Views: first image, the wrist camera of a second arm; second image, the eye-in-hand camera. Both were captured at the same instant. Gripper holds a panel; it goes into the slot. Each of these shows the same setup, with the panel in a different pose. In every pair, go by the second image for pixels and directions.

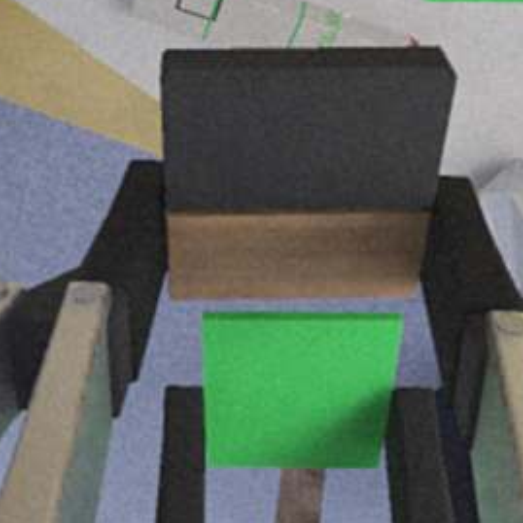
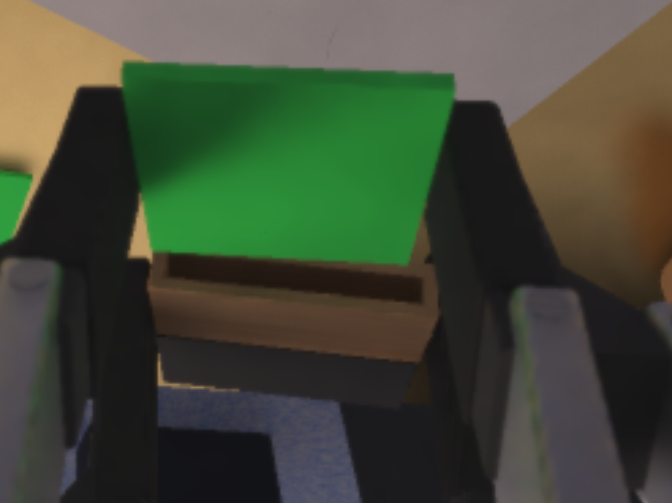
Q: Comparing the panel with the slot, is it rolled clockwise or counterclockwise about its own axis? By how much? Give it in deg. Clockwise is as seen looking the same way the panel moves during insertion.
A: counterclockwise, 2°
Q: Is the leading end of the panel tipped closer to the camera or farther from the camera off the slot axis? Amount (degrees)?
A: closer, 1°
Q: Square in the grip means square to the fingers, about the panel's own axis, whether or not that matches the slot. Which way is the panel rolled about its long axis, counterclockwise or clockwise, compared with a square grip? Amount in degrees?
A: 0°
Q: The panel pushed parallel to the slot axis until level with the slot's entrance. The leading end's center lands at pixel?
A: (276,274)

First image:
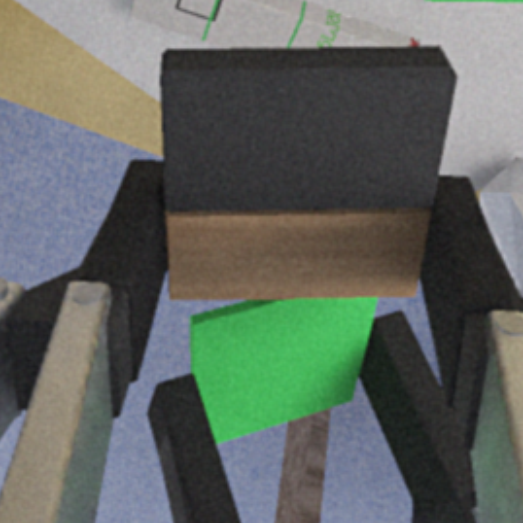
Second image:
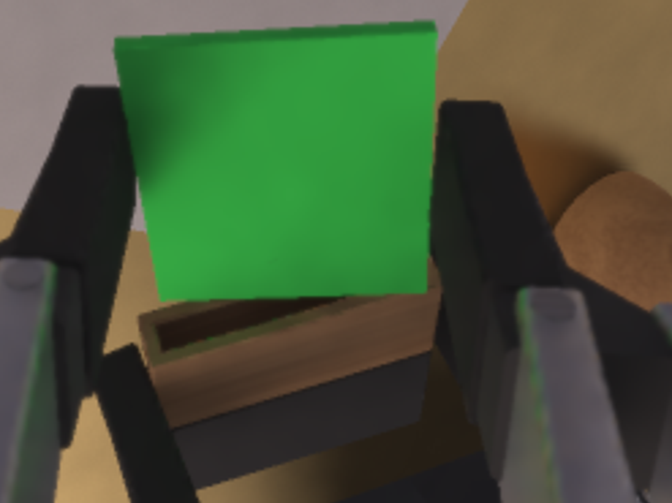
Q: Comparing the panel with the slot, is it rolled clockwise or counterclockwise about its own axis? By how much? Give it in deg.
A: clockwise, 17°
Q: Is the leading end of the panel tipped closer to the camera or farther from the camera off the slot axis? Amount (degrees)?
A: closer, 8°
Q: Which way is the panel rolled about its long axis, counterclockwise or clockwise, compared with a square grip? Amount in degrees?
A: counterclockwise, 3°
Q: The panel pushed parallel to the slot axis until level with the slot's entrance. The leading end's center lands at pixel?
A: (291,300)

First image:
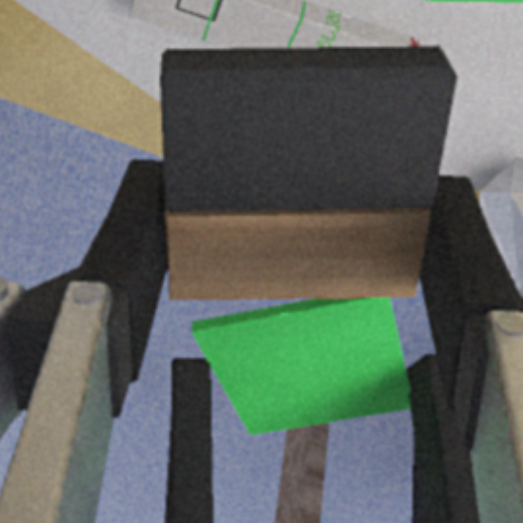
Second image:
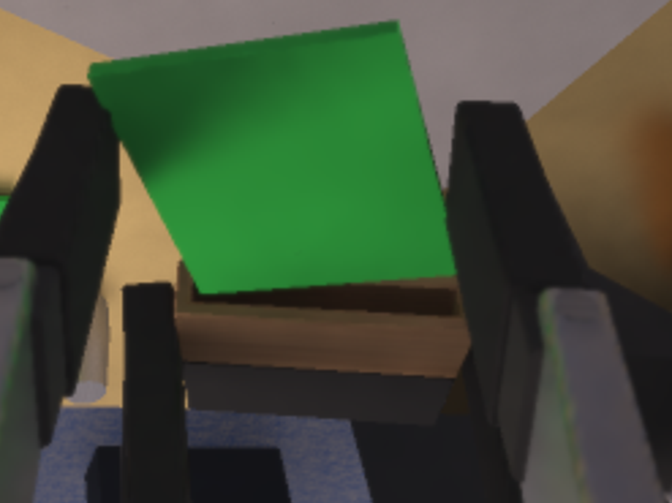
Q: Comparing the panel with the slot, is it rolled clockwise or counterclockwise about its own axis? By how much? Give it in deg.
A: 0°
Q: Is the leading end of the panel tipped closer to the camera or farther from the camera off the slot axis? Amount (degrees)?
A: closer, 8°
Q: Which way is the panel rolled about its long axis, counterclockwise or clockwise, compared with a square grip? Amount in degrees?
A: clockwise, 1°
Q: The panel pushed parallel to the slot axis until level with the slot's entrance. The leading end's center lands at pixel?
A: (324,296)
